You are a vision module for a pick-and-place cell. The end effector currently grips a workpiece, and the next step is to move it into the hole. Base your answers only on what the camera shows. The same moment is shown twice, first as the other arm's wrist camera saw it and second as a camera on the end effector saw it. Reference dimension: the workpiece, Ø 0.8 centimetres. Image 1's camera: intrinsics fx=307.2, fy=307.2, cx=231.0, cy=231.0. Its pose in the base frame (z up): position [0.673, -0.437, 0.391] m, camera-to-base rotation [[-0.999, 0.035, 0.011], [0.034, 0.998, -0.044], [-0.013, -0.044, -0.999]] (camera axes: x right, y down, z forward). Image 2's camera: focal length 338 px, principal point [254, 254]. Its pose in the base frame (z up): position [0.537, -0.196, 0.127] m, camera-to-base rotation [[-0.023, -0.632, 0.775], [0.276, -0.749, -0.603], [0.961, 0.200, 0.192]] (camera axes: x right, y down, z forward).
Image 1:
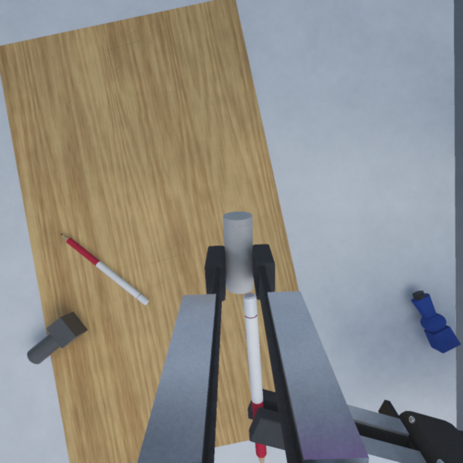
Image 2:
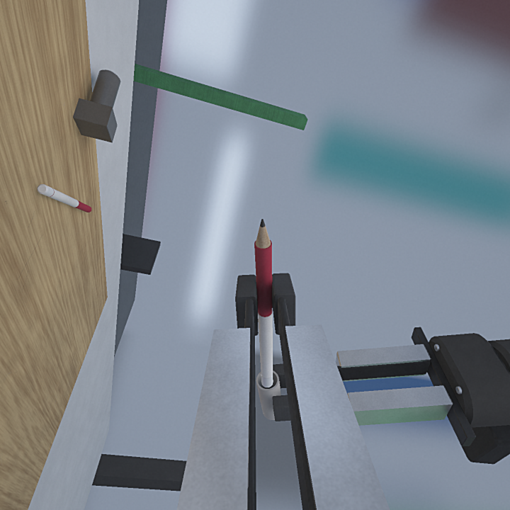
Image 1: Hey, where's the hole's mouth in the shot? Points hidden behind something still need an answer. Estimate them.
[239, 286]
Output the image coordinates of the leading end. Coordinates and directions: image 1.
[249, 294]
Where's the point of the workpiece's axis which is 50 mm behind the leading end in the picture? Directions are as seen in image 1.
[254, 362]
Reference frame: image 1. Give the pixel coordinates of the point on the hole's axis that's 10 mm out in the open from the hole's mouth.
[240, 300]
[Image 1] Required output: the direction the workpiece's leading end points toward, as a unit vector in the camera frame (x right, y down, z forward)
[-0.08, -0.96, -0.27]
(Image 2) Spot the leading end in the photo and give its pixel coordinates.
[267, 382]
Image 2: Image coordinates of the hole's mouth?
[267, 379]
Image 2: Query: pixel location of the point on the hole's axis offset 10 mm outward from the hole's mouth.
[266, 372]
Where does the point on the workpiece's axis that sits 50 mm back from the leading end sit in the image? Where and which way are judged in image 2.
[266, 342]
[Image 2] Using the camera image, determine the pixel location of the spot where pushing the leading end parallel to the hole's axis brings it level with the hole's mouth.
[268, 387]
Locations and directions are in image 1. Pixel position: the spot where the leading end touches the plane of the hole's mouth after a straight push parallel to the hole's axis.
[249, 286]
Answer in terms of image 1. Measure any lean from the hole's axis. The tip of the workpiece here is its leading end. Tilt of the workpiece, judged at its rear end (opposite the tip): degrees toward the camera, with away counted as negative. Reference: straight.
4°
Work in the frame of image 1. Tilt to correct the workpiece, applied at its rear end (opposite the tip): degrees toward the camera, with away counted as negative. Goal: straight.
-4°
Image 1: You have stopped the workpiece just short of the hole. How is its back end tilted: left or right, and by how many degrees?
Right, 3°
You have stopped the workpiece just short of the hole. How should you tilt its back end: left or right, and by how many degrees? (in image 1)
Left, 3°
